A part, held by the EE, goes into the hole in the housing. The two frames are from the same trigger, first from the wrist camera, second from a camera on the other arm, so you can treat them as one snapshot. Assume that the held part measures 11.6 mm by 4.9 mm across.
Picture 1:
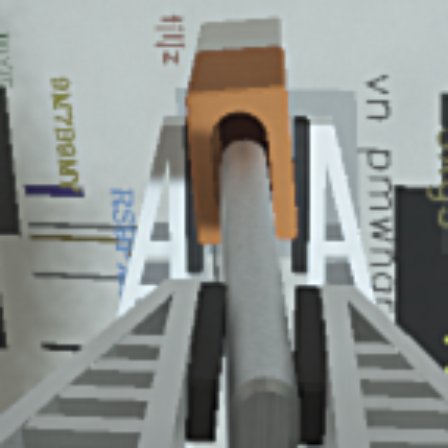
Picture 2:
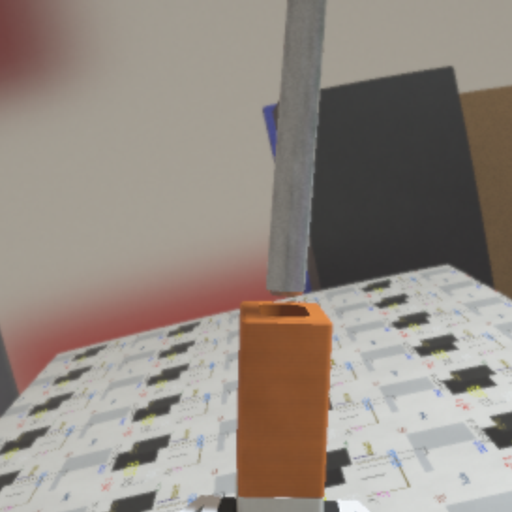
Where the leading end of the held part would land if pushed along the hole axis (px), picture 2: x=284, y=312
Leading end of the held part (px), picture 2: x=285, y=292
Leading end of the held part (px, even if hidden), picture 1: x=242, y=188
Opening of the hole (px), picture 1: x=241, y=167
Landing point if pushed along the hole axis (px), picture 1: x=243, y=182
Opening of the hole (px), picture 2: x=283, y=310
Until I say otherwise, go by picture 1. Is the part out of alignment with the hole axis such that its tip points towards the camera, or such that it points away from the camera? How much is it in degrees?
Away, 1°
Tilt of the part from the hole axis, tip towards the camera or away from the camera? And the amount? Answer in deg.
Away, 1°
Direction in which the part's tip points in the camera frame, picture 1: [-0.05, -0.35, 0.93]
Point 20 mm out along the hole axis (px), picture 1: x=238, y=222
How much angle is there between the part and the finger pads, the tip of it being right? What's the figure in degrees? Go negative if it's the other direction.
-3
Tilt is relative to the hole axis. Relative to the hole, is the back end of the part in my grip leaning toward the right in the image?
Yes
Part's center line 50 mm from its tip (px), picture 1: x=255, y=357
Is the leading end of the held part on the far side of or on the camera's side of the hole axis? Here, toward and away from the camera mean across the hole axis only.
Far side
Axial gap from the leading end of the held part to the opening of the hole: 2.6 mm
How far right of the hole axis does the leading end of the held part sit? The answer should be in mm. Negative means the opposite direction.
+0.2
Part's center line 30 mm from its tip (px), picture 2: x=302, y=68
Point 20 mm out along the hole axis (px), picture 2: x=289, y=162
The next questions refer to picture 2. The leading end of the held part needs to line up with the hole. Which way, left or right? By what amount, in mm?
Left, 0.2 mm
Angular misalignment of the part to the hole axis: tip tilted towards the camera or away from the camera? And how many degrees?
Towards, 1°
